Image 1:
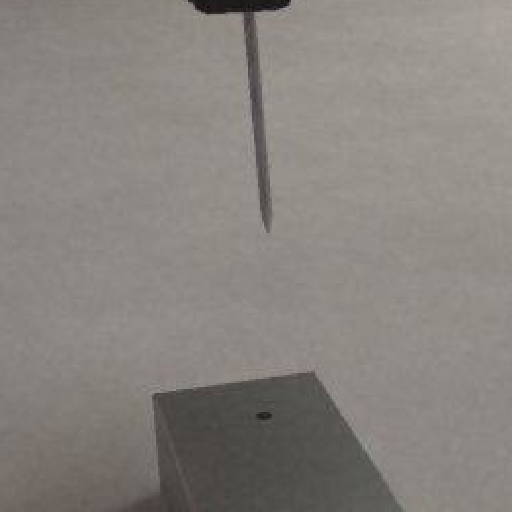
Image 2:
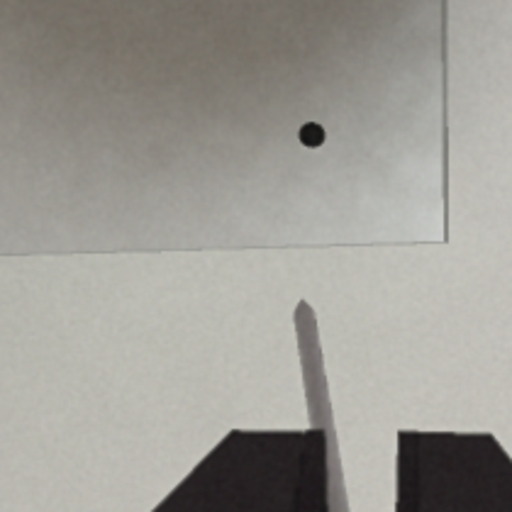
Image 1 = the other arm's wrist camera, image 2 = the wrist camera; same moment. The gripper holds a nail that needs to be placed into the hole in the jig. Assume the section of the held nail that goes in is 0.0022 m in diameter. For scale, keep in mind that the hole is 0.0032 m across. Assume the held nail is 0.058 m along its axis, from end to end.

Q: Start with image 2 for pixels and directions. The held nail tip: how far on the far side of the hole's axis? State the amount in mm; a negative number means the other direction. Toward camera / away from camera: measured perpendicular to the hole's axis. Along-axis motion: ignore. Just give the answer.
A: +2
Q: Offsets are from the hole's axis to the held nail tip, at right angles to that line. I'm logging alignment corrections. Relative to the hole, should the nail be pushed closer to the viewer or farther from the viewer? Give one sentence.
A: It should be pushed closer to the viewer.
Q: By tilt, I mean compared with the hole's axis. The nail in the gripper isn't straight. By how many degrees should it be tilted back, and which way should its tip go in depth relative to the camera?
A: 2.5°, tip toward the camera
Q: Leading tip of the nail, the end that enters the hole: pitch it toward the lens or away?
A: Toward the lens
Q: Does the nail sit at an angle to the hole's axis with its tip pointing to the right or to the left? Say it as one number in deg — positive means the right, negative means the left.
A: -6.2
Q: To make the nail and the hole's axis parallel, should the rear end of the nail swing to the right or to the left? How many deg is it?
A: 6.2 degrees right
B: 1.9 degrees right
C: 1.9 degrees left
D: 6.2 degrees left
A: D
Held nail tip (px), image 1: [268, 234]
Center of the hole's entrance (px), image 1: [264, 415]
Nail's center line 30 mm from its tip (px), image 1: [253, 58]
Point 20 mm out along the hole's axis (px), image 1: [260, 320]
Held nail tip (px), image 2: [301, 300]
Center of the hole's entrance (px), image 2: [311, 135]
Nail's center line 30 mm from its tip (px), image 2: [328, 464]
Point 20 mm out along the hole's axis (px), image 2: [305, 208]
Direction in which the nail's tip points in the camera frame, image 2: [-0.14, -0.59, 0.80]
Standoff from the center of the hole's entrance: 36 mm
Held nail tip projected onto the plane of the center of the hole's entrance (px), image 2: [313, 152]
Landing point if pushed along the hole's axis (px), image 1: [275, 413]
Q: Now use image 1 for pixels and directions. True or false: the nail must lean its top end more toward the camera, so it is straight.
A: True
